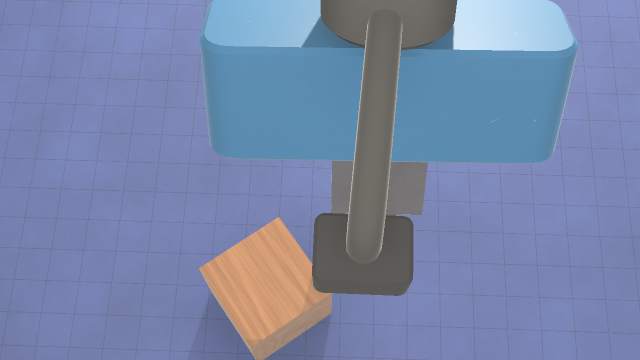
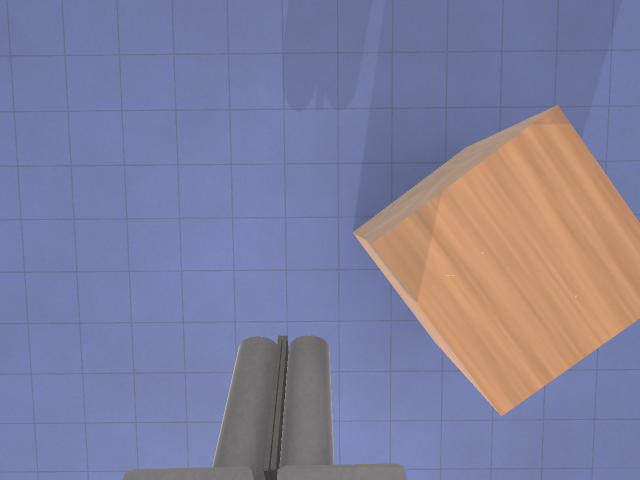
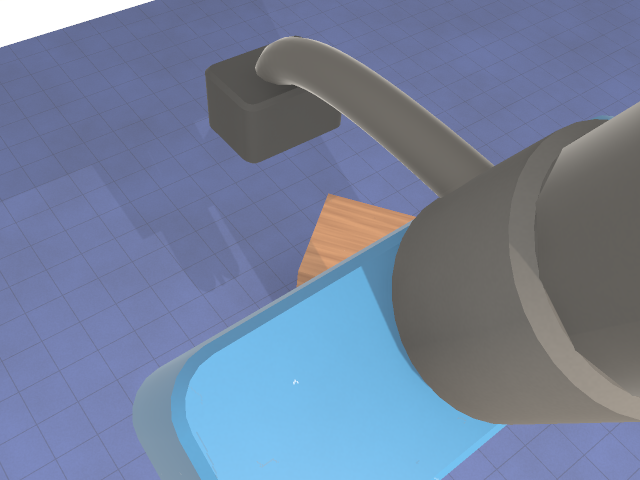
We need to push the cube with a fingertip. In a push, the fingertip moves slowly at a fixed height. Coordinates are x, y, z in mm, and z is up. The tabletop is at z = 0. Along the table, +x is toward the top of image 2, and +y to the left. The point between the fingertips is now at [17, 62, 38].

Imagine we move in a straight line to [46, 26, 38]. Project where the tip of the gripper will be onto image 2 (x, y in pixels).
[429, 241]

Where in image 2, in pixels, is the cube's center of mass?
[479, 253]

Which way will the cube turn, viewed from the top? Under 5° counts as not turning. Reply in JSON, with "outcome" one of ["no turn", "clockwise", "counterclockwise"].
{"outcome": "clockwise"}
